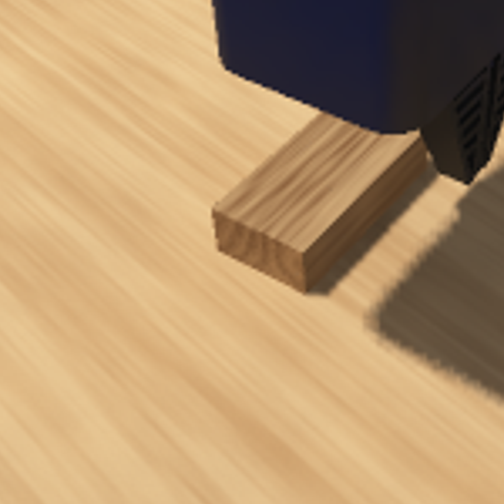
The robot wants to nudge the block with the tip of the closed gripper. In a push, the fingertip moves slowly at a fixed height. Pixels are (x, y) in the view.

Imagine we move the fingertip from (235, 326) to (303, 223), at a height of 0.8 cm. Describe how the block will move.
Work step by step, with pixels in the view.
In the view, it goes mostly up.
The center of mass is at (326, 186).
The push's line passes through the center of mass.
Pushing up, through the center of mass, slides it with almost no turn.
Answer: It slides along with almost no turn.
